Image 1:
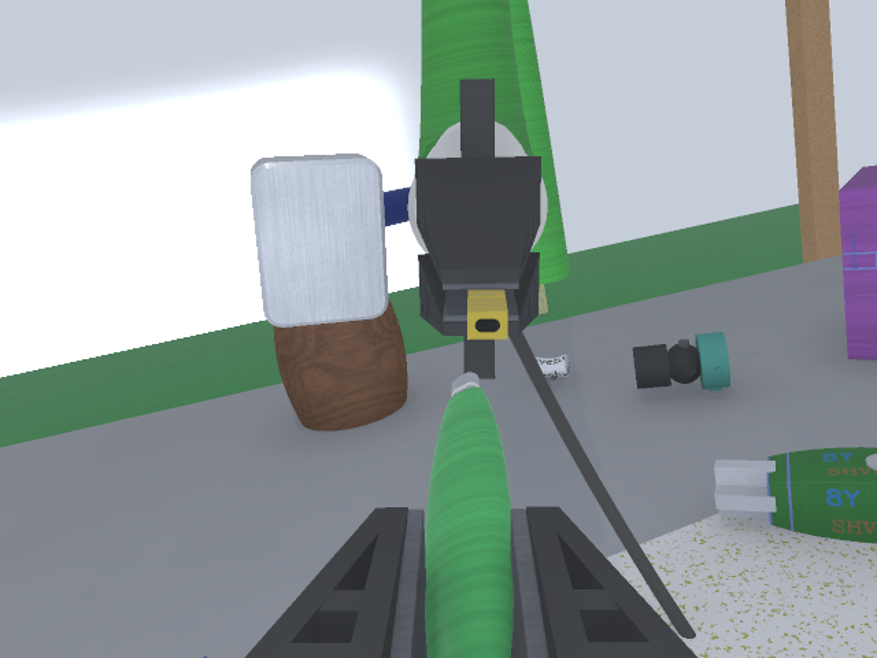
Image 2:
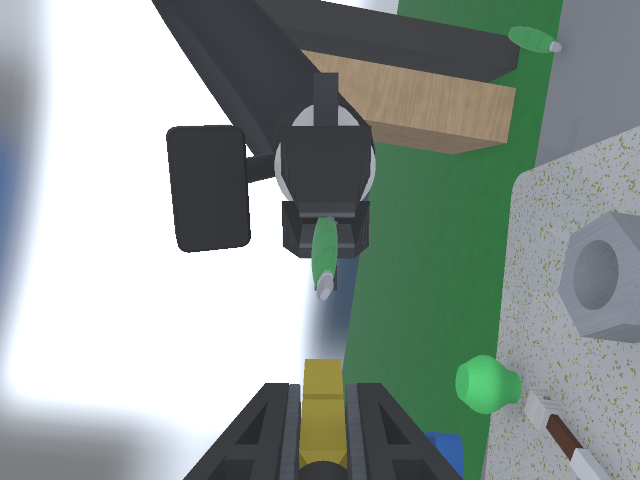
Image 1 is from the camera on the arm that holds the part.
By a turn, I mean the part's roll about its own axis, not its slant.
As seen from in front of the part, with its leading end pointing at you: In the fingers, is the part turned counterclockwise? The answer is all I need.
No
